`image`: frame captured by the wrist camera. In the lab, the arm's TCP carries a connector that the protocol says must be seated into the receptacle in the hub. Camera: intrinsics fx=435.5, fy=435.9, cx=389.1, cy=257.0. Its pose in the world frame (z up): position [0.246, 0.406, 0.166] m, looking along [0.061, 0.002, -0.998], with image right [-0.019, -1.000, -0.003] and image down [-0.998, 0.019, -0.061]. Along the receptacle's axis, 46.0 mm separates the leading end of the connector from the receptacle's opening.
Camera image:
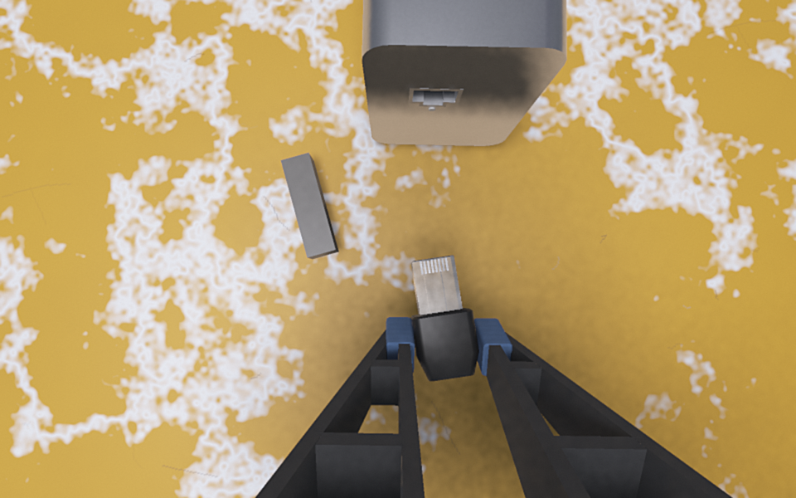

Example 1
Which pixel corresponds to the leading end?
(431, 258)

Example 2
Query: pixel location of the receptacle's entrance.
(434, 96)

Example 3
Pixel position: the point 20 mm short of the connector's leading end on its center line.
(442, 330)

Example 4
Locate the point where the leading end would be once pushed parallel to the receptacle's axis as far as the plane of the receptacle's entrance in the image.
(434, 99)

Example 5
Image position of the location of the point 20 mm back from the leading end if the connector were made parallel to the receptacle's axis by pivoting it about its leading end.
(430, 330)

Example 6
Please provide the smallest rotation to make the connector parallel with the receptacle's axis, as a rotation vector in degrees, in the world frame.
[0, -2, -10]

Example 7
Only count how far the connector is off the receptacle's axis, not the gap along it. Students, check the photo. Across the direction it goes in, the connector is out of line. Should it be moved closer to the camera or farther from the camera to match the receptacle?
Closer

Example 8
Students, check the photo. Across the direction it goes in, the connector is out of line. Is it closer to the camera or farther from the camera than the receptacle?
Farther

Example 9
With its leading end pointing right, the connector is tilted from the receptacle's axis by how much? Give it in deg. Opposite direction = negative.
-10

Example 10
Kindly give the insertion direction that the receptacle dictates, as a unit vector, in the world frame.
[1.00, -0.04, 0.00]

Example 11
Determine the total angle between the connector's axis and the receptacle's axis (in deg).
10°
